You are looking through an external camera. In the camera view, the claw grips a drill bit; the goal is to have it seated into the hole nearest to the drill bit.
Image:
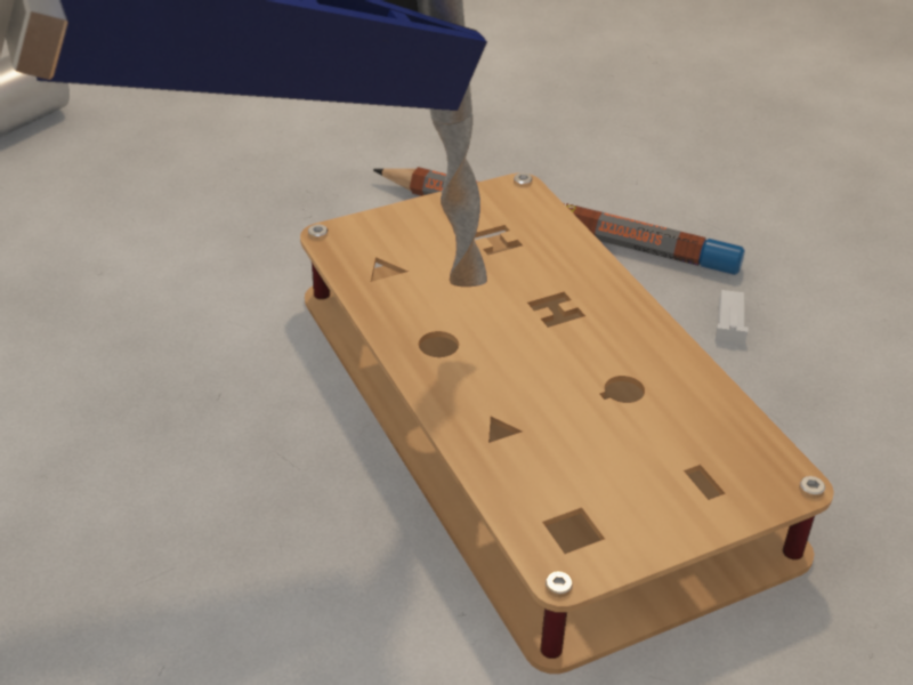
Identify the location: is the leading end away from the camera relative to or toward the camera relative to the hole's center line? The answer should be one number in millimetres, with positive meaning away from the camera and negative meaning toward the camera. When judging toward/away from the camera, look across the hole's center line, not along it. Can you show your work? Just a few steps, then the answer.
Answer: Leading end at (468, 281), hole at (438, 344)
Gap along the axis ≈ 18.3 mm
Pushed straight in, it lands at (466, 337)
Its miss has a component of 7.1 px away from the camera
Scale that way ≈ 2.52 px/mm
Offset = 7.1 / 2.52 = 2.8 mm
Answer: 2.8

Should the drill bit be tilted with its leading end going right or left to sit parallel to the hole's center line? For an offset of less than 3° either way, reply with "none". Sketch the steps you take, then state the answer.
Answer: Leading end at (468, 281)
50 mm back along its center line: (450, 107)
If it were straight, that would be at (474, 103)
The difference has a component of 23.7 px left
At about 4.5 px/mm, that's 23.7 / 4.5 = 5.3 mm
Its back end leans asin(5.3 / 50) = 6° that way, so its leading end points right
Answer: left

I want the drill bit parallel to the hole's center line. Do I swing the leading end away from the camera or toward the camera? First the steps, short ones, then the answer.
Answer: Leading end at (468, 281)
50 mm back along its center line: (450, 107)
If it were straight, that would be at (474, 103)
The difference has a component of 3.0 px toward the camera
At about 2.27 px/mm, that's 3.0 / 2.27 = 1.3 mm
Its back end leans asin(1.3 / 50) = 1° that way, so its leading end points away from the camera
Answer: toward
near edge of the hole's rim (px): (438, 357)
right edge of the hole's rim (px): (459, 344)
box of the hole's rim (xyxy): [418, 331, 459, 357]
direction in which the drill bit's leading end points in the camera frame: [0.08, 0.74, 0.66]
